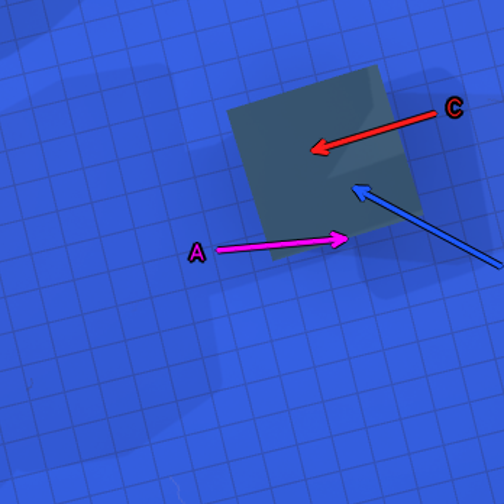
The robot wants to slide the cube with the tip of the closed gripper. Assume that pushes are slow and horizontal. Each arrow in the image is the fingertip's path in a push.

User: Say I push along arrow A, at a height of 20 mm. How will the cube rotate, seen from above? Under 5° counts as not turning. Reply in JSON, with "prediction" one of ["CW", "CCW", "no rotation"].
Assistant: {"prediction": "CCW"}
